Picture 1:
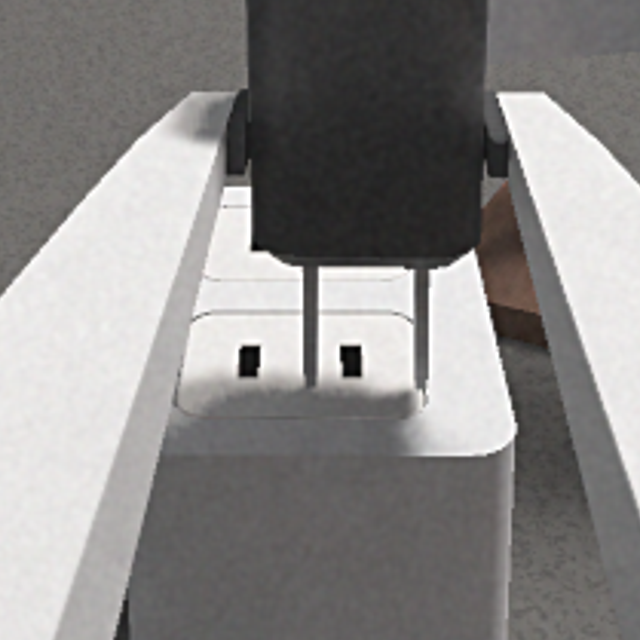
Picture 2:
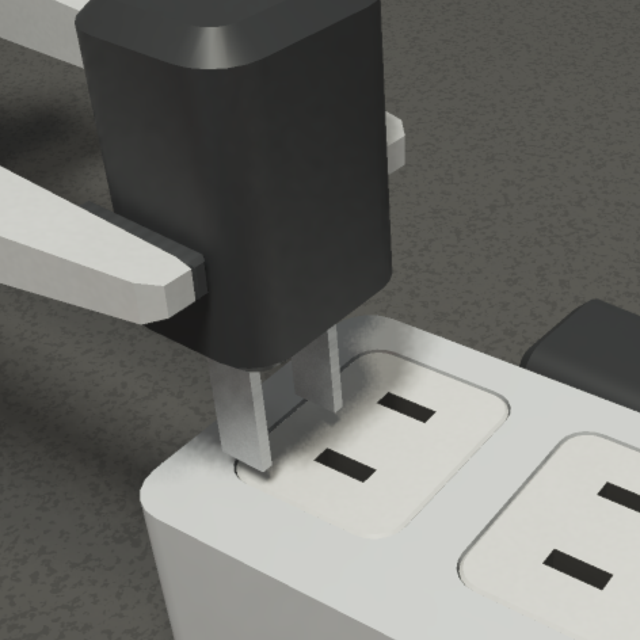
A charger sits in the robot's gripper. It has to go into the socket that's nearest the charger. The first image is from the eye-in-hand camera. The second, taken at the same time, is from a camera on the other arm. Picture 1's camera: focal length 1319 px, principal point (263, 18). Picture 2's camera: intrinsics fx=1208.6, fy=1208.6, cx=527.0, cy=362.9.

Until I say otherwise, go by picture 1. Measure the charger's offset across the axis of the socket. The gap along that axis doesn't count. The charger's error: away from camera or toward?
Toward the camera.
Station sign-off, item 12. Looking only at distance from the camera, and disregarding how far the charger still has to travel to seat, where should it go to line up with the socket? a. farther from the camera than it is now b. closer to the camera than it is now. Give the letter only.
a
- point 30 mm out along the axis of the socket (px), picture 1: (296, 138)
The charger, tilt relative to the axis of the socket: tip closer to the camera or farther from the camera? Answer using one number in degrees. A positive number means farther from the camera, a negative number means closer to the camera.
-1
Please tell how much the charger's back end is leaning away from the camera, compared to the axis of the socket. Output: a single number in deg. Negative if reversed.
1
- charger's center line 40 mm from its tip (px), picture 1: (365, 52)
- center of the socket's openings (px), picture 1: (300, 361)
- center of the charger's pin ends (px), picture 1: (365, 375)
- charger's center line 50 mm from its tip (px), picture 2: (235, 32)
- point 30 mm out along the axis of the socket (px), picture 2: (360, 225)
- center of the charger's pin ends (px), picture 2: (284, 430)
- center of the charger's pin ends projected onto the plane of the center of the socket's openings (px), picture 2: (286, 449)
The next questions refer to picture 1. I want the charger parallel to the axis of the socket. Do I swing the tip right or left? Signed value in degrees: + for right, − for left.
0
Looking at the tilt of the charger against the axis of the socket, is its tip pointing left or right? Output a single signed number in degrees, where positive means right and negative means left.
0
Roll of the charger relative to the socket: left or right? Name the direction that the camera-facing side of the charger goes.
left
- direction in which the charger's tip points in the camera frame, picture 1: [0.02, 0.96, 0.29]
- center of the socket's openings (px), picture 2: (376, 435)
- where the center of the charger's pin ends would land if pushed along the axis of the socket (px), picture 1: (365, 397)
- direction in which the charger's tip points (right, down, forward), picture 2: [-0.03, 0.79, 0.62]
